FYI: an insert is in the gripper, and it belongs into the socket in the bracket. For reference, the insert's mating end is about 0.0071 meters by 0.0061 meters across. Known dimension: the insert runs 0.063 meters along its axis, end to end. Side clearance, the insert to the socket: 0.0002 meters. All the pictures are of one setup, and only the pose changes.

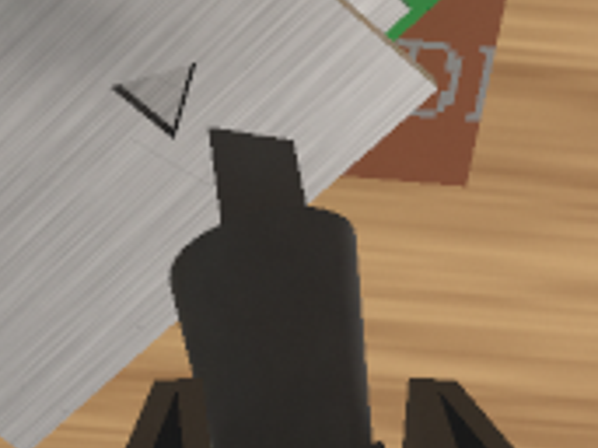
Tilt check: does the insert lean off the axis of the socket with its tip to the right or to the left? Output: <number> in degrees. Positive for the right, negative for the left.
0
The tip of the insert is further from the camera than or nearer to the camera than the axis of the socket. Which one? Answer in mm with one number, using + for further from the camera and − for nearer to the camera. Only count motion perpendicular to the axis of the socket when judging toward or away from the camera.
1.2

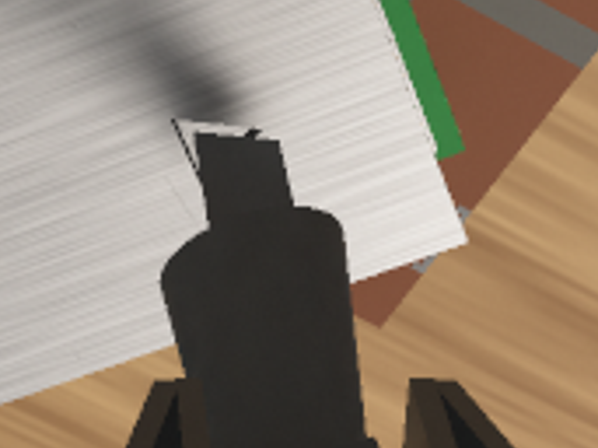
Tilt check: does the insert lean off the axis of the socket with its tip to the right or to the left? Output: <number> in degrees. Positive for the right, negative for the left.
-1
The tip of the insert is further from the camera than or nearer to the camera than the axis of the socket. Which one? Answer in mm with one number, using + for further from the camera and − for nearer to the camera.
-0.1

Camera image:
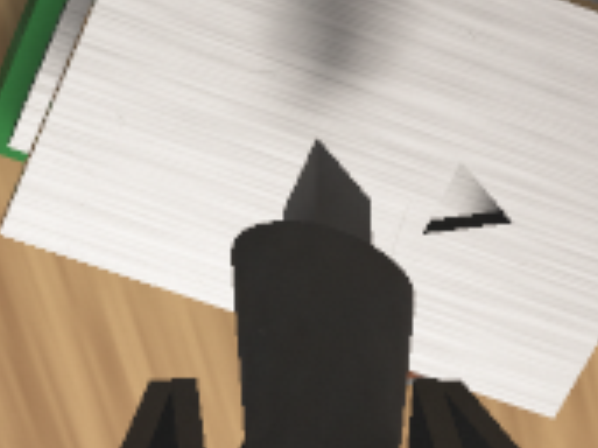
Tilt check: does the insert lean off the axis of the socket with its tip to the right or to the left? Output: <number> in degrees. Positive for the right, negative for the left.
4
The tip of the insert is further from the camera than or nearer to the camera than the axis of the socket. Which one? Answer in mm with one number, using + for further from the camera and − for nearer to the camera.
-8.0

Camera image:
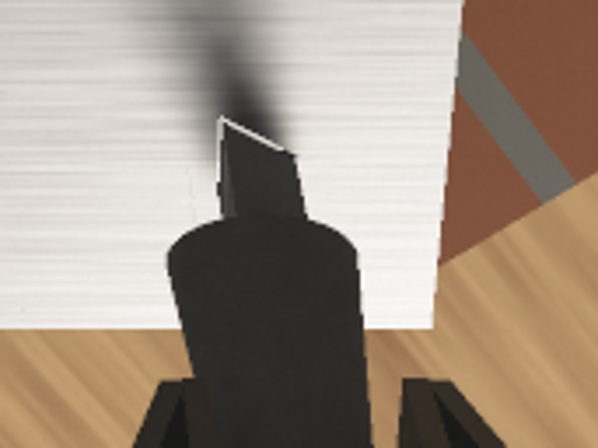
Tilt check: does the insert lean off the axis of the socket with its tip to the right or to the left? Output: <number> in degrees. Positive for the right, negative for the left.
0
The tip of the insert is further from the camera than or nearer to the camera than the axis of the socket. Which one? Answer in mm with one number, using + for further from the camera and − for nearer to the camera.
0.0

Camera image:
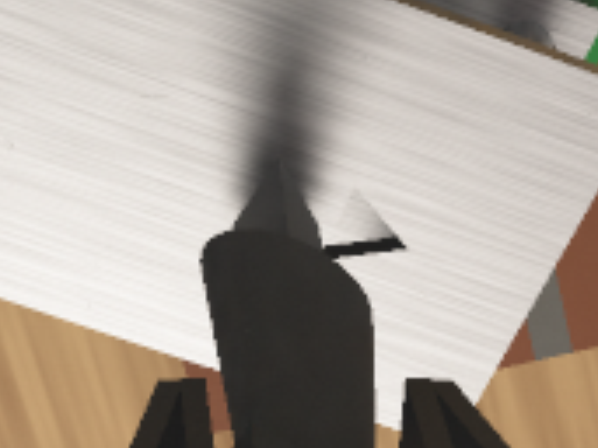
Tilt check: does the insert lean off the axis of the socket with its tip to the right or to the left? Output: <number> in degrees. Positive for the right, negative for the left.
1
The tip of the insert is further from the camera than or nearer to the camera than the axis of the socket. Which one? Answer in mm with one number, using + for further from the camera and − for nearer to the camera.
-4.7

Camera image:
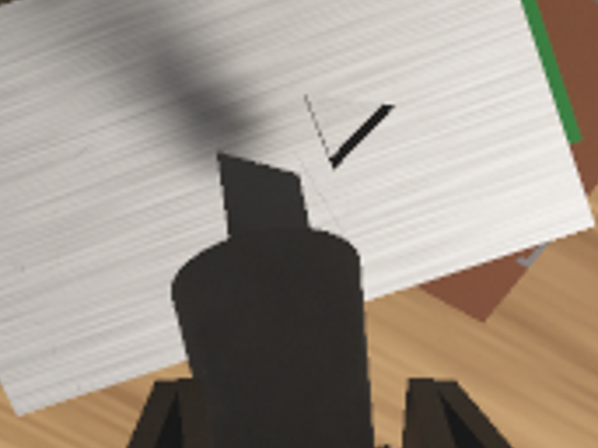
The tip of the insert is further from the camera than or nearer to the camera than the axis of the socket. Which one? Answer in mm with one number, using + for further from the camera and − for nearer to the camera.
2.4

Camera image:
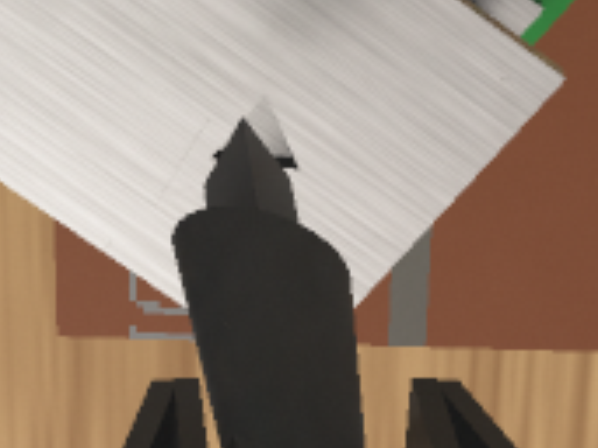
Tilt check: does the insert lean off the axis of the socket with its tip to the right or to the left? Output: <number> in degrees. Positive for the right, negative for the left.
-5
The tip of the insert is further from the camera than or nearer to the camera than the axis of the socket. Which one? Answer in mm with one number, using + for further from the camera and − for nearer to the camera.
-2.2

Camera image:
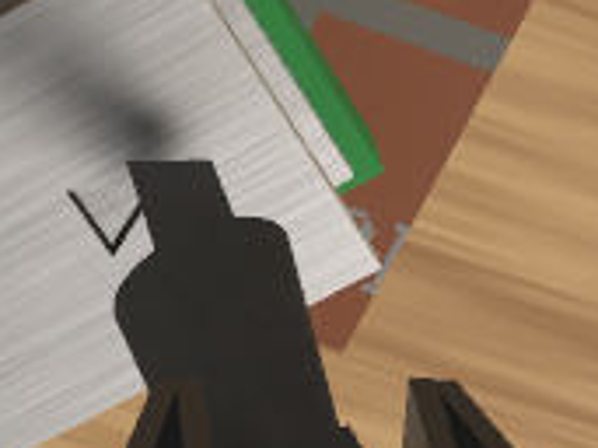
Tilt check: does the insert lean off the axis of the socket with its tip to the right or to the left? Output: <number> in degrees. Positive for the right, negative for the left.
-6
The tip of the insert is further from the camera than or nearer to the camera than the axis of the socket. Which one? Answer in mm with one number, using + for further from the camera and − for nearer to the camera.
-3.4
